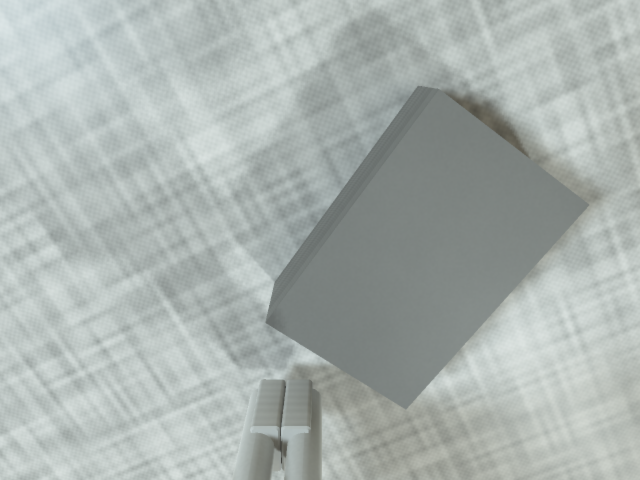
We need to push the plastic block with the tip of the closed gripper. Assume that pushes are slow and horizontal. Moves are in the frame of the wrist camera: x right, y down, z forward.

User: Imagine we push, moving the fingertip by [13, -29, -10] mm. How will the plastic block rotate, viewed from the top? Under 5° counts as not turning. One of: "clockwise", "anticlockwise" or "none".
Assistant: clockwise

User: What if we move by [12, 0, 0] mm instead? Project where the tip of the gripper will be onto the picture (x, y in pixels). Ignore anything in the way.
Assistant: [327, 399]
